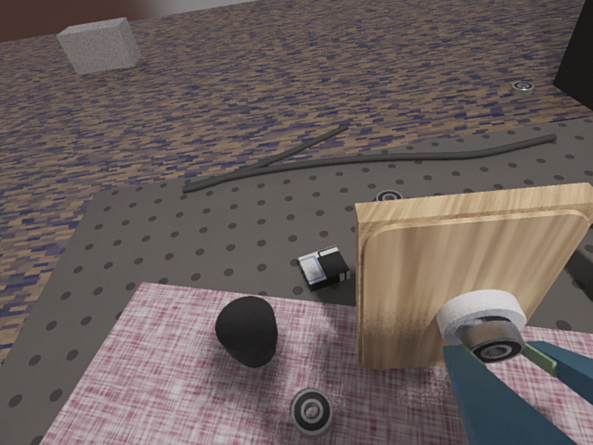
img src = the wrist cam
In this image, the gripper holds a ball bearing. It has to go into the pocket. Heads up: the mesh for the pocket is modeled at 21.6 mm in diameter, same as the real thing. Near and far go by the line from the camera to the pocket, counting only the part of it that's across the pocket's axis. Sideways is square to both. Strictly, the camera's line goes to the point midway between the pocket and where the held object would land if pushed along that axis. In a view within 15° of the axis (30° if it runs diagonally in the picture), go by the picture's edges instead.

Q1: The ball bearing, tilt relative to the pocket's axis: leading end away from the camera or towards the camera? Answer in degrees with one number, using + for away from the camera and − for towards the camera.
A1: 0
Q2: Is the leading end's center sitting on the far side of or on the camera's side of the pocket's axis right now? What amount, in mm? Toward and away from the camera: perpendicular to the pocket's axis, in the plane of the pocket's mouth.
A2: 0 mm
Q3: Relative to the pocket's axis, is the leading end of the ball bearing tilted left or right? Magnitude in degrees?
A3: 0 degrees
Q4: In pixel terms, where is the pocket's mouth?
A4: (483, 329)
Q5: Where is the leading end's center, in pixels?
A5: (488, 334)
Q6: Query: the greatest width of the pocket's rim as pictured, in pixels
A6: 58 px
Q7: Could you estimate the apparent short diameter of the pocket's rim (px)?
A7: 25 px
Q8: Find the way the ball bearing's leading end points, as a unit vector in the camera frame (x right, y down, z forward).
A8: [0.00, -0.70, 0.72]
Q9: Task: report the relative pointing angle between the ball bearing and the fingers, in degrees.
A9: 43 degrees
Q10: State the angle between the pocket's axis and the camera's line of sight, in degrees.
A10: 65 degrees
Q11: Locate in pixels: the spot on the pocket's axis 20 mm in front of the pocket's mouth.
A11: (504, 380)
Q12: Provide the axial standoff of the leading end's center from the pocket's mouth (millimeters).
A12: 2 mm
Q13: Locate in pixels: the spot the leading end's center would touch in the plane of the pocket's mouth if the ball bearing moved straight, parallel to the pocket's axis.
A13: (486, 328)
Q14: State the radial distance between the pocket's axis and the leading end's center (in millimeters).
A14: 1 mm
